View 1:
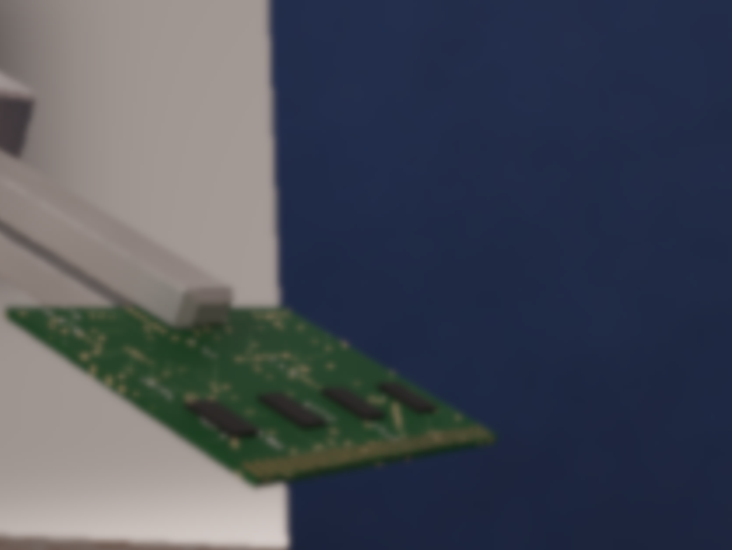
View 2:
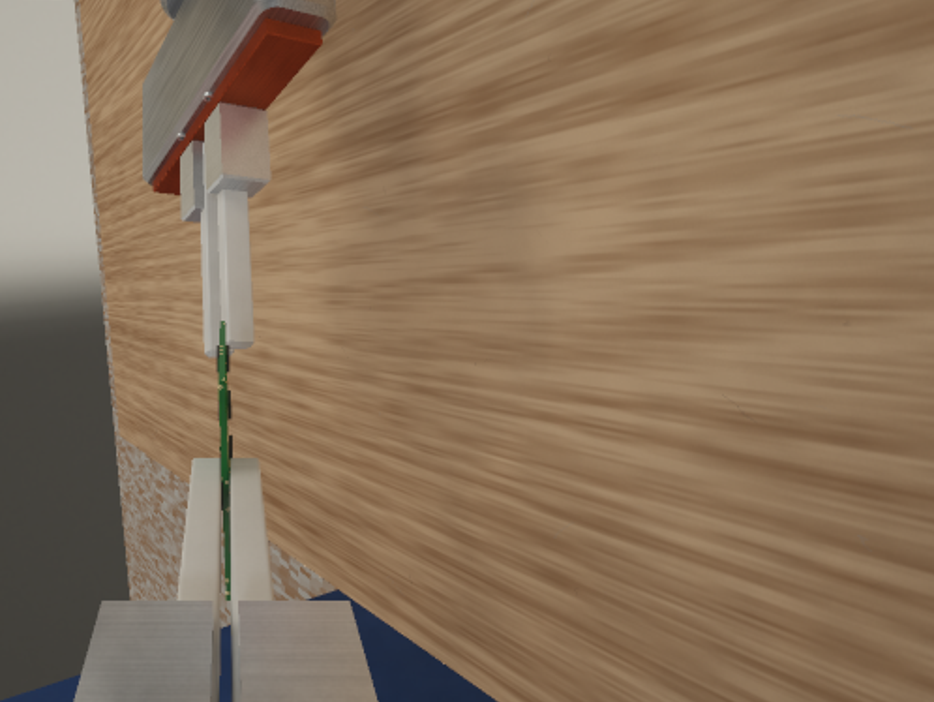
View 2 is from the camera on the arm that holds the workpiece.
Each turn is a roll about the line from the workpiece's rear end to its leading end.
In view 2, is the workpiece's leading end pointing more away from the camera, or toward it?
Away
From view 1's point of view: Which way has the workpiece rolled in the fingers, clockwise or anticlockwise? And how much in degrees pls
2° clockwise
